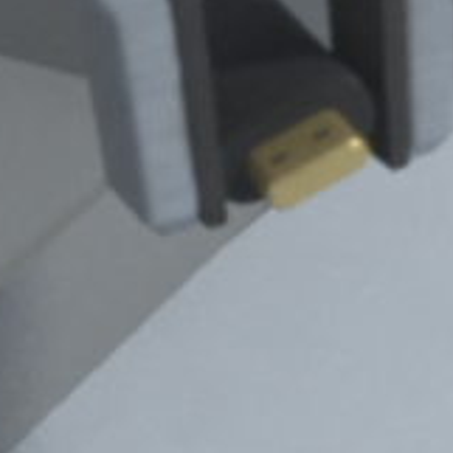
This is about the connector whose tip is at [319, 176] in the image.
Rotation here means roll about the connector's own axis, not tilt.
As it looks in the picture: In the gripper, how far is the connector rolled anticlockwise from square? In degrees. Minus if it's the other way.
18
